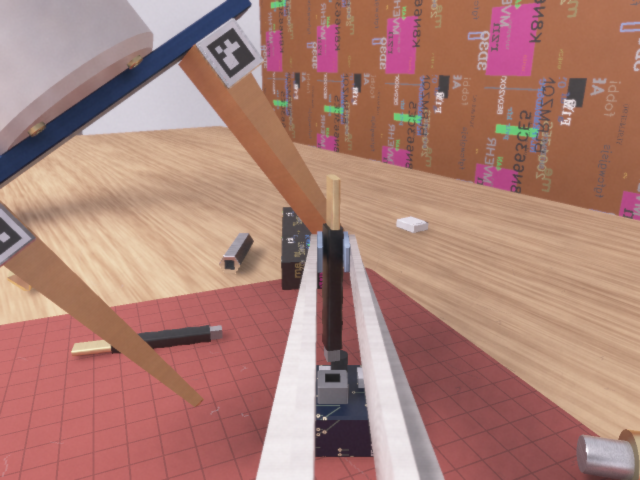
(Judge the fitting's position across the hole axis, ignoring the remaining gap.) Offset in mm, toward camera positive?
-10.2 mm
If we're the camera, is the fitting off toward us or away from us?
away from us
